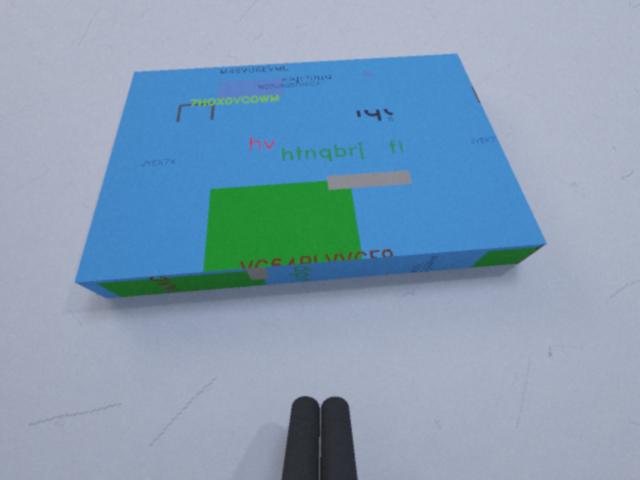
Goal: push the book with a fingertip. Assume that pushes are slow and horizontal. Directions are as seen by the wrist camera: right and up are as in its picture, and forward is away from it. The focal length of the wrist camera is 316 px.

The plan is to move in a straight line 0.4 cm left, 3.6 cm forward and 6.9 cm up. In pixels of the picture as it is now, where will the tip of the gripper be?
(310, 208)

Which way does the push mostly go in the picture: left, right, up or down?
up

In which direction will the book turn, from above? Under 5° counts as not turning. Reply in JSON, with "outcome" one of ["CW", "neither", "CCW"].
{"outcome": "neither"}

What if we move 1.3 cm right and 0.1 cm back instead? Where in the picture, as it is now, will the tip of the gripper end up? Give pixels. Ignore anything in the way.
(363, 417)

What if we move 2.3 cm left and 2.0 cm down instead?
(247, 476)

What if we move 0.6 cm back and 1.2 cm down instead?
(320, 468)

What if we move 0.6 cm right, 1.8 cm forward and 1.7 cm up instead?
(336, 343)
